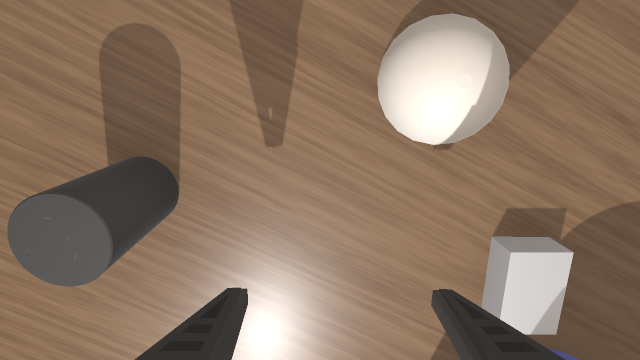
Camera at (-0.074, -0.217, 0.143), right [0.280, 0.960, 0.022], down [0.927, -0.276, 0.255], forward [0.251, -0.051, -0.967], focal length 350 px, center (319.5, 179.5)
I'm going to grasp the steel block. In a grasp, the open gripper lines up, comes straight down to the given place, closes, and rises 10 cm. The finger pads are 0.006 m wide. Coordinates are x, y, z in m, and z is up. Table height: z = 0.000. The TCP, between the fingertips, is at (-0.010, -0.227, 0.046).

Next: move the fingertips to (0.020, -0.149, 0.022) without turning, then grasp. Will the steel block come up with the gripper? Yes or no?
No

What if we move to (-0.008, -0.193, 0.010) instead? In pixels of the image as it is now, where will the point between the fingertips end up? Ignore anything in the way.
(414, 230)
